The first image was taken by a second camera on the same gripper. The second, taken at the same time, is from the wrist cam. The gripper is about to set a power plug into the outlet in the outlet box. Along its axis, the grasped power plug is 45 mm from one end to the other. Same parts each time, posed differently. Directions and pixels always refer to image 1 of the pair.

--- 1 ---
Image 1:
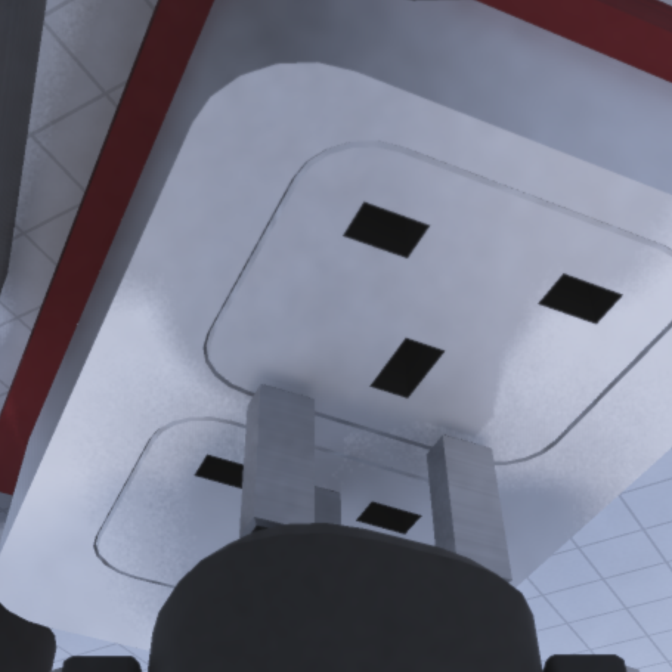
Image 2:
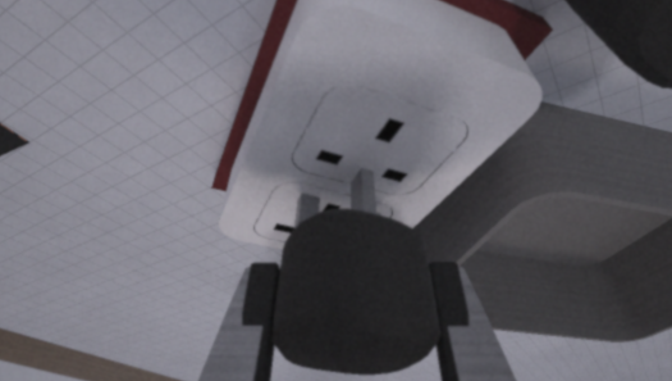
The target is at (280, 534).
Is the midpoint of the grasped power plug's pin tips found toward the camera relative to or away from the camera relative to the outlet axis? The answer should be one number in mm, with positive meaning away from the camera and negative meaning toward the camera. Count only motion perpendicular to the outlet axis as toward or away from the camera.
-17.4
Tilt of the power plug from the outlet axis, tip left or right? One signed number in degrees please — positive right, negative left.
-1
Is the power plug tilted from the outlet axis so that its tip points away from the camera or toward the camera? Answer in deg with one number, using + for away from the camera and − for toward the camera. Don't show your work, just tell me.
-1
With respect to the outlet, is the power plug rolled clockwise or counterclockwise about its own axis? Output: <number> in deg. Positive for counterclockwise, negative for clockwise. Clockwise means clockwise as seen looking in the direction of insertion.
1
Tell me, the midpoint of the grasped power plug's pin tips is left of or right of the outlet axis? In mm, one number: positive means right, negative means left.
6.8
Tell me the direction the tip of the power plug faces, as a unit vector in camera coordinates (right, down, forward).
[0.02, -0.66, 0.75]

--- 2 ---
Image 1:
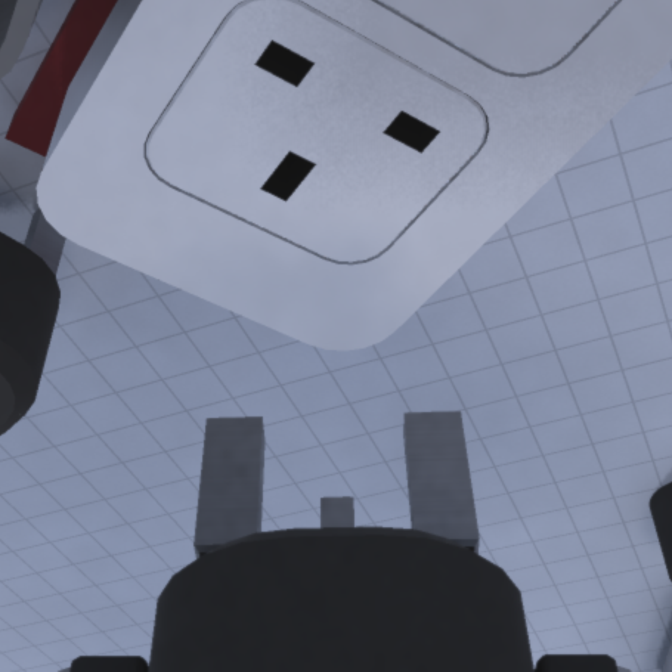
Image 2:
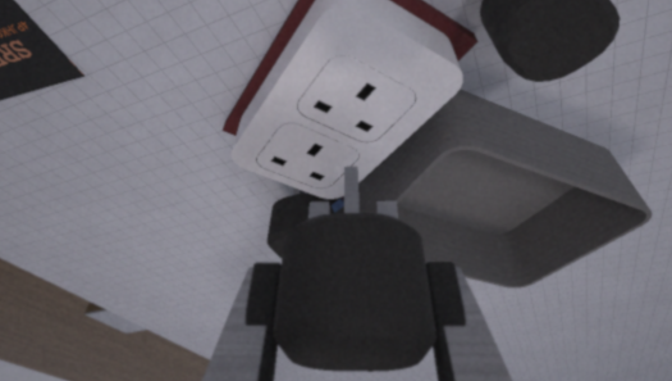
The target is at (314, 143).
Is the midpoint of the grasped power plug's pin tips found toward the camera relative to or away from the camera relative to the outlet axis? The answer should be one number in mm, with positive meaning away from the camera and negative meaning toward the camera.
10.4
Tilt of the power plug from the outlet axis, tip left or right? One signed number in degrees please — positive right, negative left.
0
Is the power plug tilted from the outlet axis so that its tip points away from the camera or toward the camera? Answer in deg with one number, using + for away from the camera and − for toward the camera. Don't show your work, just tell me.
3
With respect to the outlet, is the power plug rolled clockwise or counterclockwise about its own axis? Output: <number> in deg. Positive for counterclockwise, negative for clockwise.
35
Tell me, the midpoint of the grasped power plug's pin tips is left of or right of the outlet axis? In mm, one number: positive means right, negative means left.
2.5
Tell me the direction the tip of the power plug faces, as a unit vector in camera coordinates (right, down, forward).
[0.01, -0.63, 0.78]

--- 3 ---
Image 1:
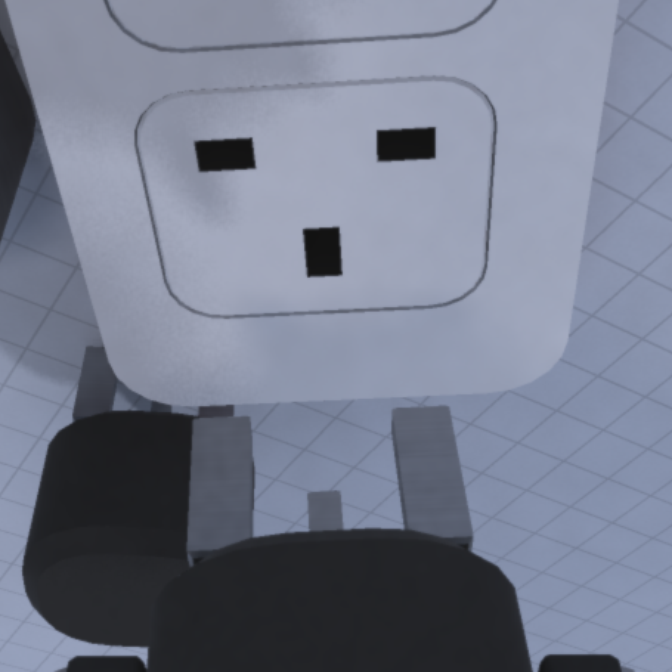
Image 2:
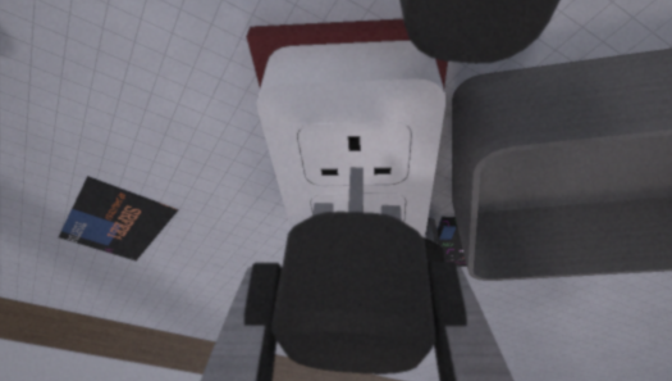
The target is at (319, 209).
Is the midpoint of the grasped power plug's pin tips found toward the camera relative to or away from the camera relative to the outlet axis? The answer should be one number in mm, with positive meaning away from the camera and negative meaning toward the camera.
16.9
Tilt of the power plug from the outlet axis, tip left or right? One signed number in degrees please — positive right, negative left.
-2
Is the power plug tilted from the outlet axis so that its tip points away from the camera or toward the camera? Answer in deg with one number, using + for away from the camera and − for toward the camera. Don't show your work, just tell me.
0
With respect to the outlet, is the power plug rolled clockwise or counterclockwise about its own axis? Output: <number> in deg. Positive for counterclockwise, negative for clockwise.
-2
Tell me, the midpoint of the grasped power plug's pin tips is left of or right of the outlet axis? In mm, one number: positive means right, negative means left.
-0.4
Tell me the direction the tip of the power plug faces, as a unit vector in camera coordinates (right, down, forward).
[-0.03, -0.66, 0.75]

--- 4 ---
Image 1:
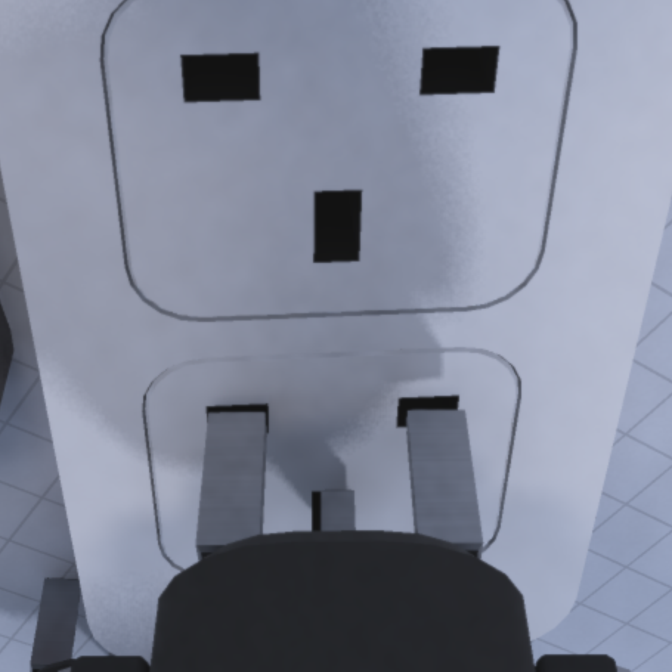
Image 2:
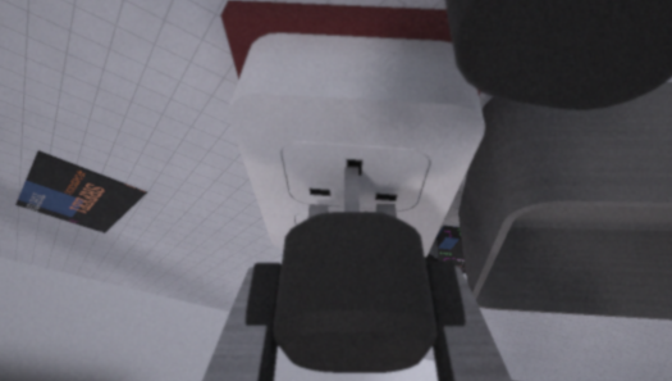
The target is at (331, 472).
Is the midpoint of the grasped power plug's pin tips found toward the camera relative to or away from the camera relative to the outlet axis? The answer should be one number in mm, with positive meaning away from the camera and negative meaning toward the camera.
-2.5
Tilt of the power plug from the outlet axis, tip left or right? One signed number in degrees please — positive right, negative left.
5
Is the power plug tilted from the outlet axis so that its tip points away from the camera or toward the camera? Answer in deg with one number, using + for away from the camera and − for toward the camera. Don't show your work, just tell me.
-7
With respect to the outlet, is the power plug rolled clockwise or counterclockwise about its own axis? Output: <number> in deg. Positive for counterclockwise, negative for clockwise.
2
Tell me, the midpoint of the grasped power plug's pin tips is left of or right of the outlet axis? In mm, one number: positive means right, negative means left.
0.7
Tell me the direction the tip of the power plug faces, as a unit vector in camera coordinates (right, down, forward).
[0.02, -0.66, 0.75]

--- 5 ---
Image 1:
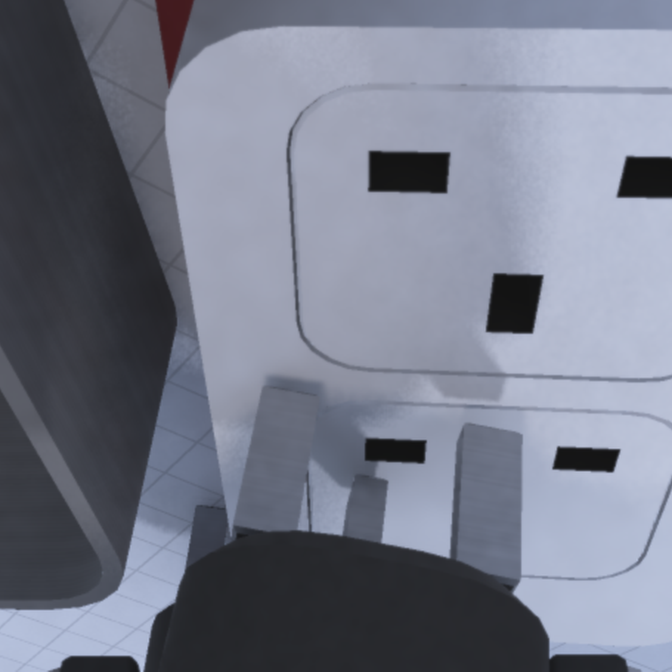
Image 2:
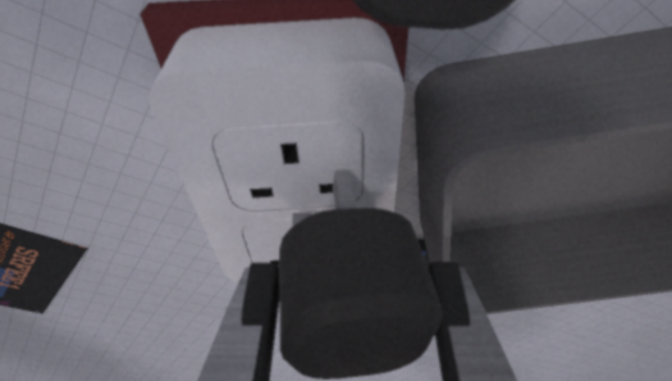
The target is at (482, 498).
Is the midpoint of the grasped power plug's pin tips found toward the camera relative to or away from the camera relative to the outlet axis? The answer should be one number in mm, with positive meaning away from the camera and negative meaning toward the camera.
-11.3
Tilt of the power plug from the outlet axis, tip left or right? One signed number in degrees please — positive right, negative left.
5
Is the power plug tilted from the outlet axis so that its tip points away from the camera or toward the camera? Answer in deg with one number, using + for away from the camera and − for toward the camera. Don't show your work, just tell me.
-3
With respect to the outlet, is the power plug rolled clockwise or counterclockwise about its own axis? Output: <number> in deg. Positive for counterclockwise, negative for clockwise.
-8
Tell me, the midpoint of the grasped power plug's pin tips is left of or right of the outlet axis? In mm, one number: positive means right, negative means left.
-12.5
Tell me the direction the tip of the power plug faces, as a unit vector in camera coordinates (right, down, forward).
[0.16, -0.73, 0.67]
